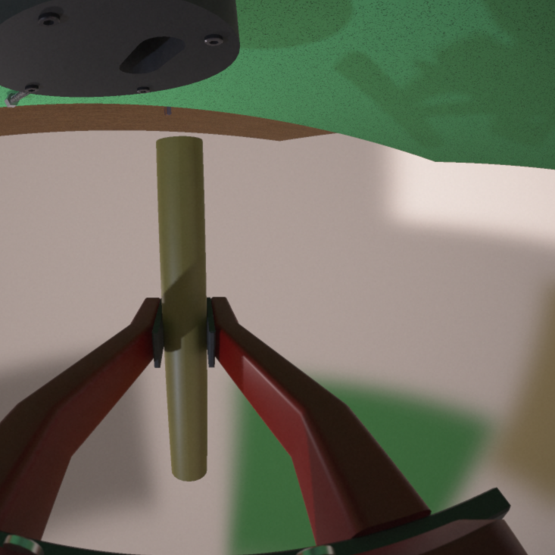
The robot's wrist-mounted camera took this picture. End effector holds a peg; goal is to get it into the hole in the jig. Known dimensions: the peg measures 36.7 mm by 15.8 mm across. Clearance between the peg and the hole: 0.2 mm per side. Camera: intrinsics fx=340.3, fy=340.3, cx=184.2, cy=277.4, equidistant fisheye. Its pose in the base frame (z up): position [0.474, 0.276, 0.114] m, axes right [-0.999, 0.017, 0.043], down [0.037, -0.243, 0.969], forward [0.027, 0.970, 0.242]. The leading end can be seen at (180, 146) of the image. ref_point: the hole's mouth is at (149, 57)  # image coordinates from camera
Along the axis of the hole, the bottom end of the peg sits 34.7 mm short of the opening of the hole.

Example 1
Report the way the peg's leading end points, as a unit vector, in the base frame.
[-0.01, 0.05, -1.00]
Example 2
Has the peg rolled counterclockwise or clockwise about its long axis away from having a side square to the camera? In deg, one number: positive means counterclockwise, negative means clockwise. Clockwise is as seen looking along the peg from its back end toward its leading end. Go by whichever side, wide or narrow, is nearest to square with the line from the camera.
2
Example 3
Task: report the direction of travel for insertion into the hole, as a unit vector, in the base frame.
[0.00, 0.00, -1.00]
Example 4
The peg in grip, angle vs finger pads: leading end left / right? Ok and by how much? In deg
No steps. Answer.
Left, 1°
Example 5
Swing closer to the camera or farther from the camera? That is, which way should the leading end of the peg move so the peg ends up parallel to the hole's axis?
Closer
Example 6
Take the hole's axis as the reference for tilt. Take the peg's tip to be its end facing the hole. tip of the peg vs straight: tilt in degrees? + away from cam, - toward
+3°
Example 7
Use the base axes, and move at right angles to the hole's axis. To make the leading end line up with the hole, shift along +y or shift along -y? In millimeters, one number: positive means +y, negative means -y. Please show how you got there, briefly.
Move right ≈ -9.8 mm, along [-1.00, 0.06, 0.00]
Move farther from the camera ≈ -5.1 mm, along [0.06, 1.00, 0.00]
y: -9.8 × 0.06 + -5.1 × 1.0 = -5.7 mm
So: -5.7
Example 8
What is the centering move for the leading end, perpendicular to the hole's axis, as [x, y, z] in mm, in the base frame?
[9.5, -5.7, 0.0]
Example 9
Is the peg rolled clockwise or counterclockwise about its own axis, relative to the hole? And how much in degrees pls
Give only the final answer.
Counterclockwise, 30°
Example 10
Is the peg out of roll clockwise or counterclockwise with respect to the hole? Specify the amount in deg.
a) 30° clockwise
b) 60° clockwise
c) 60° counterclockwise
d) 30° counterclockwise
d
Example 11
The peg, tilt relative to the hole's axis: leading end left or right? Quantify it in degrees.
Right, 1°
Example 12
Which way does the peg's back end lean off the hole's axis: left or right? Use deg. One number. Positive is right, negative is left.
-1
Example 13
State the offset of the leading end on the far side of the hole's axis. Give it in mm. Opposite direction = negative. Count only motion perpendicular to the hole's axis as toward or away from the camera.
5.1
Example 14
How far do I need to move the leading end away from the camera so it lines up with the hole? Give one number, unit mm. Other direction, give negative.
-5.1
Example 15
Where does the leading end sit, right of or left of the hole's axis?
Right
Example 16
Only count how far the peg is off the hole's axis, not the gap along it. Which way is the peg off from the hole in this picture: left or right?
right
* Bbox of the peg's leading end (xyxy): [156, 136, 202, 154]
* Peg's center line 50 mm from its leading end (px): (184, 279)
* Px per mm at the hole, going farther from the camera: 1.0
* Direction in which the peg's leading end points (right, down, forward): [-0.03, -0.98, -0.19]
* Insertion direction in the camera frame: [-0.04, -0.97, -0.24]
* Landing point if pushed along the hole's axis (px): (176, 61)
